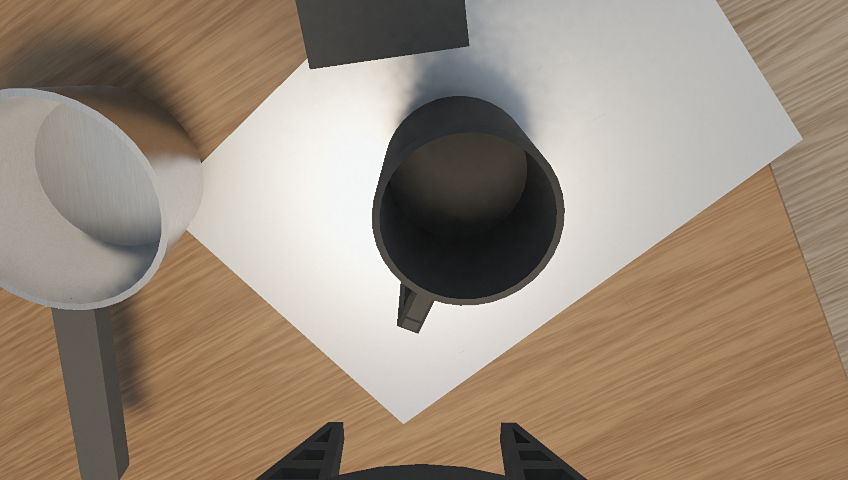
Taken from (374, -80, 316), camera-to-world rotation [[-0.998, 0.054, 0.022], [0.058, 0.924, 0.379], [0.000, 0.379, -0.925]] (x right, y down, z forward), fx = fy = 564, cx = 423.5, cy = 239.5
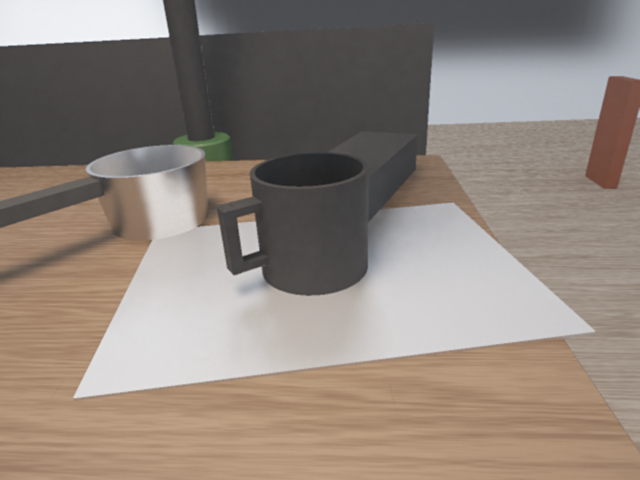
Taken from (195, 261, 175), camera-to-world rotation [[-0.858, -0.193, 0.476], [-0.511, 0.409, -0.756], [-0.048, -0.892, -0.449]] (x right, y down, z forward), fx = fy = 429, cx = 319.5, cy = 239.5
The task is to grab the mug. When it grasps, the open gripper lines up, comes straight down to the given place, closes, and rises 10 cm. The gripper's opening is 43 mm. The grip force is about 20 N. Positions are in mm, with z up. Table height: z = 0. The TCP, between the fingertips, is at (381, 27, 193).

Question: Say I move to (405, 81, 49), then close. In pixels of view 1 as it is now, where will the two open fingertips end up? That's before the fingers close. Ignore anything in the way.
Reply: (345, 329) and (424, 330)

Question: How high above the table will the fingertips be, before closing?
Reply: 49 mm

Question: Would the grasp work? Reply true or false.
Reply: false

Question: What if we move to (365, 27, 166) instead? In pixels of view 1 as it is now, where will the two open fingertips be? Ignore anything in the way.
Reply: (403, 369) and (538, 369)
